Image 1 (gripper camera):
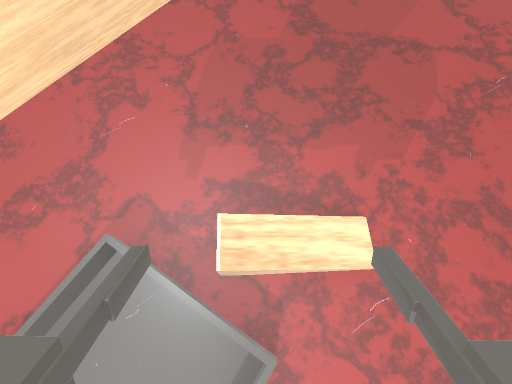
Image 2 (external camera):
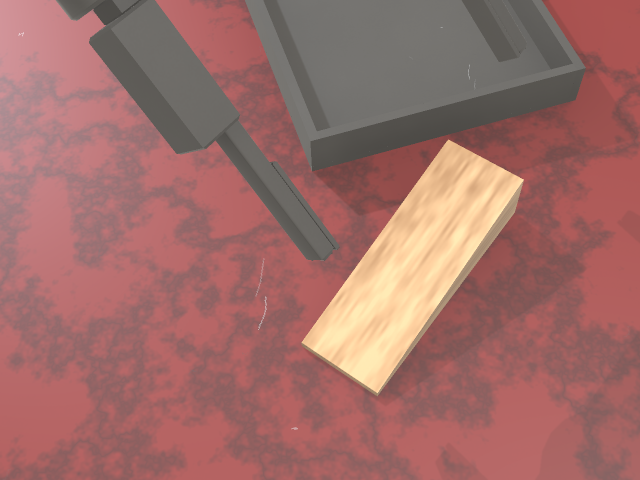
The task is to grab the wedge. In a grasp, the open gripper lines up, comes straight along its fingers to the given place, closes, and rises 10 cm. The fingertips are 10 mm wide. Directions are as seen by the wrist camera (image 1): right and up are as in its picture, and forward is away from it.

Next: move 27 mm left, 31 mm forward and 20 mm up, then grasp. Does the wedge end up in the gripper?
No

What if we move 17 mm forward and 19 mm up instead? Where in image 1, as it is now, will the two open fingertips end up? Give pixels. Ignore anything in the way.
(162, 211) and (358, 212)

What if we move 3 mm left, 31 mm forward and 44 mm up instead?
(166, 169) and (345, 169)

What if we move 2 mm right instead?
(155, 253) and (377, 254)

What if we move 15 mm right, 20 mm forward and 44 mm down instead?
(190, 323) and (384, 325)
